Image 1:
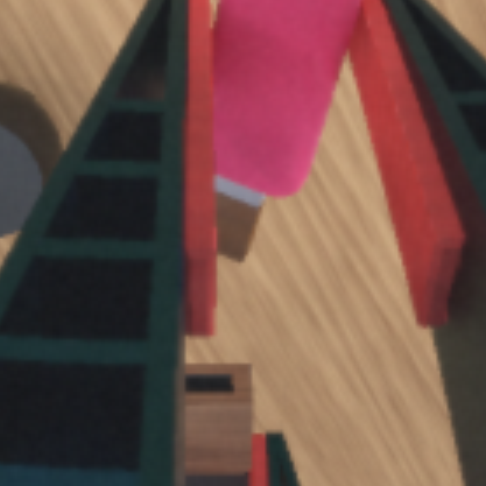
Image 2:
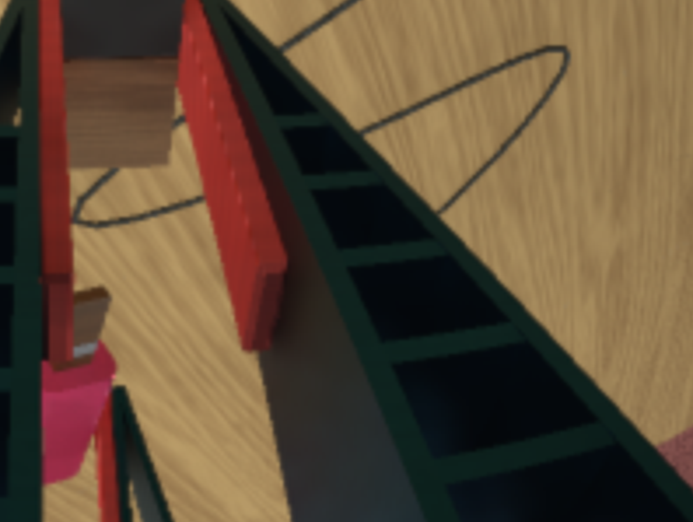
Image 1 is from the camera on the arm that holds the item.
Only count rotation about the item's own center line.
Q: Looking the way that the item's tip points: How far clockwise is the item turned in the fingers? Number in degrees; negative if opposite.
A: 24.0
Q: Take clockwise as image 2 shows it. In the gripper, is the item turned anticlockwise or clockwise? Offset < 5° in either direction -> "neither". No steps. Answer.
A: anticlockwise
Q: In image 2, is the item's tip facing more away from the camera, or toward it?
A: toward
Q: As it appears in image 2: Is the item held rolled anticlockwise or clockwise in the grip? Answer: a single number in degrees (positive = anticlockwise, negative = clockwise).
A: 24.0
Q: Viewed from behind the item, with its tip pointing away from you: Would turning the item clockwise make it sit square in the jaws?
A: no
